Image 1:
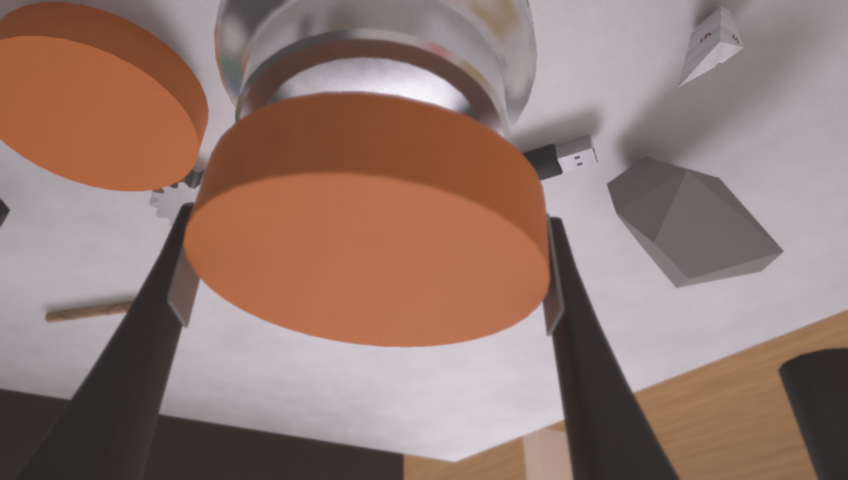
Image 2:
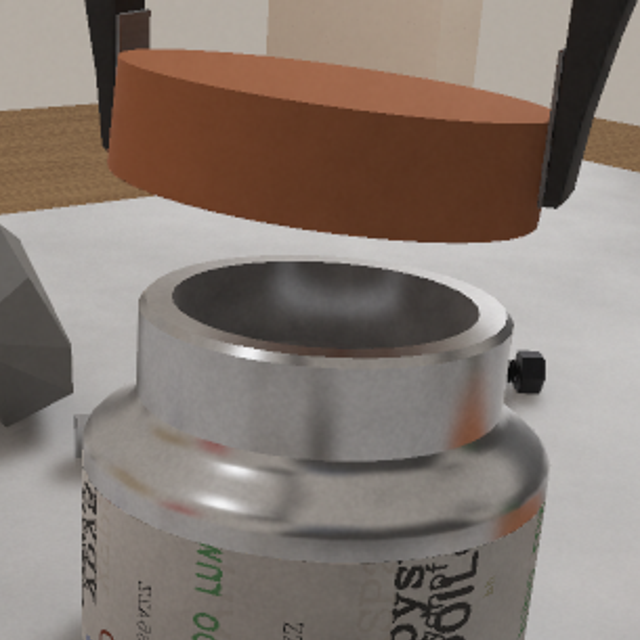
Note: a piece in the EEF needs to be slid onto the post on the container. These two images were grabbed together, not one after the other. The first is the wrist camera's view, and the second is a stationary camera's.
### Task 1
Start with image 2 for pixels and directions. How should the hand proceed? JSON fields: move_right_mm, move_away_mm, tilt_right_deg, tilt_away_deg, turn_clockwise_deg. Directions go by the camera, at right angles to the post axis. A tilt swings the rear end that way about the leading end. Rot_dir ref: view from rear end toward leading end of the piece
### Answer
{"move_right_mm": 1.7, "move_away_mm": -0.2, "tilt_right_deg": -5, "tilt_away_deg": -2, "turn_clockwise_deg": 0}
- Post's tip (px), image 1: (373, 149)
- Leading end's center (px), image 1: (378, 211)
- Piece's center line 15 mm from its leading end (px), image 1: (368, 282)
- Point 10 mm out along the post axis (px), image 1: (370, 187)
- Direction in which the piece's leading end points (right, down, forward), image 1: [0.07, -0.85, 0.52]
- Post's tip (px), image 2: (324, 300)
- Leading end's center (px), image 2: (321, 191)
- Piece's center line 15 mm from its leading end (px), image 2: (338, 83)
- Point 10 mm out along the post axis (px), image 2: (329, 233)
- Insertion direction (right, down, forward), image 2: [-0.03, 0.91, 0.41]
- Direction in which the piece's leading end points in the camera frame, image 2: [-0.12, 0.92, 0.38]
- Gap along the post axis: 16 mm
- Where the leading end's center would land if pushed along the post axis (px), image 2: (313, 299)
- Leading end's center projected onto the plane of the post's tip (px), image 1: (381, 148)
